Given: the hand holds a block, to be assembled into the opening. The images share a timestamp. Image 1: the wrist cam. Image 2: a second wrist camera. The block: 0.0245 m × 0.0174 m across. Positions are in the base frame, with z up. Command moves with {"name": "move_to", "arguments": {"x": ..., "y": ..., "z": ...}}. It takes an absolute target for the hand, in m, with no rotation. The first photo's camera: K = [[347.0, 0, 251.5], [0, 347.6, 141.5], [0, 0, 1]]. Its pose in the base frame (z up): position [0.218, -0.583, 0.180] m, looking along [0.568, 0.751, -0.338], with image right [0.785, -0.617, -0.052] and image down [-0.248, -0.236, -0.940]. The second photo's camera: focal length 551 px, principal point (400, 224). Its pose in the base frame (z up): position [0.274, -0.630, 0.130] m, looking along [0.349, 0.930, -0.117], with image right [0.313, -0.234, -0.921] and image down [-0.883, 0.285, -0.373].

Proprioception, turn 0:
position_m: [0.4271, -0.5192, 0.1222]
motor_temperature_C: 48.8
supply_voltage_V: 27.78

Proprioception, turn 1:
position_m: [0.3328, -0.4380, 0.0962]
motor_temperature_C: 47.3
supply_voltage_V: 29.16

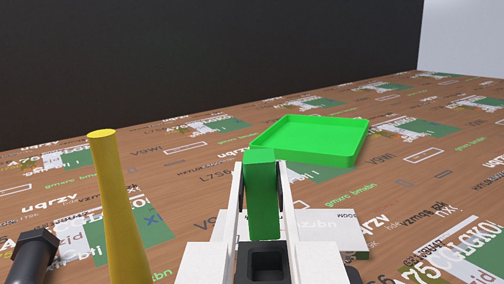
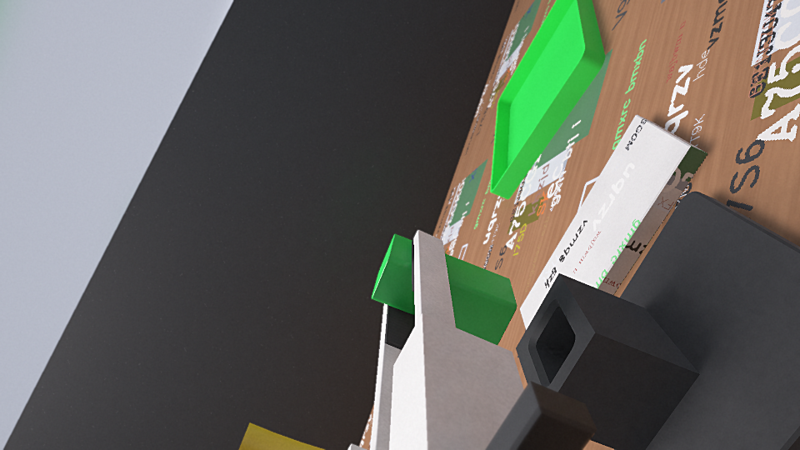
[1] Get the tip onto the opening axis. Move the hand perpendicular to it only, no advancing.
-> {"name": "move_to", "arguments": {"x": 0.3267, "y": -0.4459, "z": 0.0962}}
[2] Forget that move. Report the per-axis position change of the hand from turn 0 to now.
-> [-0.0943, 0.0812, -0.0260]
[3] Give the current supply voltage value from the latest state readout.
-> 29.16 V
